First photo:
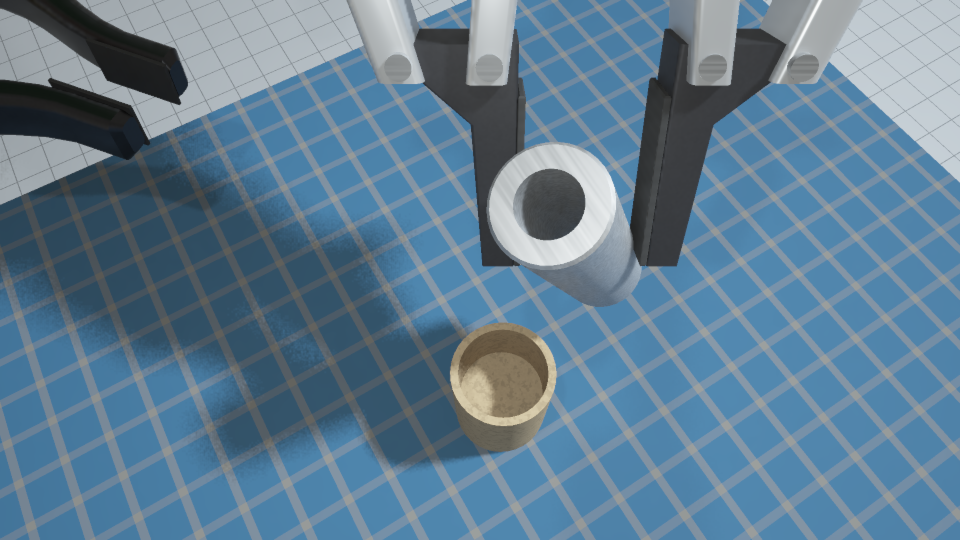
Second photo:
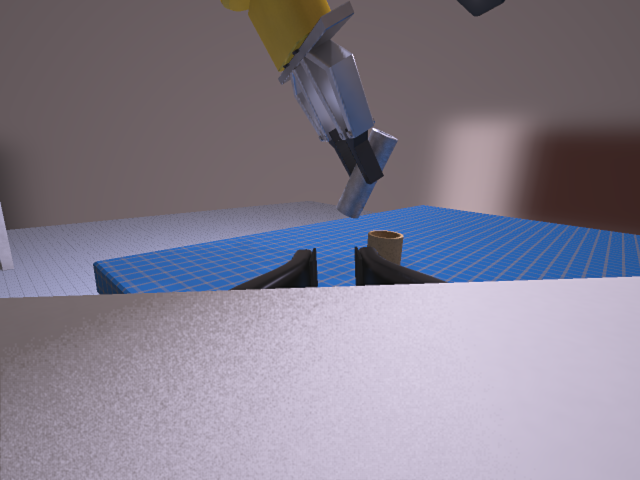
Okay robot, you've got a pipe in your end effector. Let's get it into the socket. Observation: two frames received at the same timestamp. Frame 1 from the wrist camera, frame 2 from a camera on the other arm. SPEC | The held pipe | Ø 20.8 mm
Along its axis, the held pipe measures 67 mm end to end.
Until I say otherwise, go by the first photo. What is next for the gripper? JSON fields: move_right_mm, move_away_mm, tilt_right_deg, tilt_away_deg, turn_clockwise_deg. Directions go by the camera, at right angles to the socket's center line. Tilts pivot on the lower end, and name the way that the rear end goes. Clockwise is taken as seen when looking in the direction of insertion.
{"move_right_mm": -17.2, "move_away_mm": -29.7, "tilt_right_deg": 12, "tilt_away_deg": 20, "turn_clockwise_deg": 0}
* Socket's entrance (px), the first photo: [503, 372]
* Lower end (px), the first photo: [599, 266]
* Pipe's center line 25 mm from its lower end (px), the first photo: [586, 249]
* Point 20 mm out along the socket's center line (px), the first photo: [505, 348]
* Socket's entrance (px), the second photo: [385, 234]
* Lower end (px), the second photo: [347, 211]
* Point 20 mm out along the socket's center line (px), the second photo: [388, 209]
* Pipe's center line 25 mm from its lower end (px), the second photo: [360, 185]
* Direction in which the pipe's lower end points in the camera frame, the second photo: [-0.38, 0.82, 0.42]
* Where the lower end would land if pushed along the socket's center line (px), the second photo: [346, 227]
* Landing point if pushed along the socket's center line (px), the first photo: [592, 287]
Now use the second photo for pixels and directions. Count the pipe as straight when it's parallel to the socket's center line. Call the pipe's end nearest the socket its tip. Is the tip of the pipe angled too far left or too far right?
Too far left
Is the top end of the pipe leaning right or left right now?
Right
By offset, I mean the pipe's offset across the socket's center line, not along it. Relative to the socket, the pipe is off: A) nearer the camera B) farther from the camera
B
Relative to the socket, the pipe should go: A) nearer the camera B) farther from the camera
A
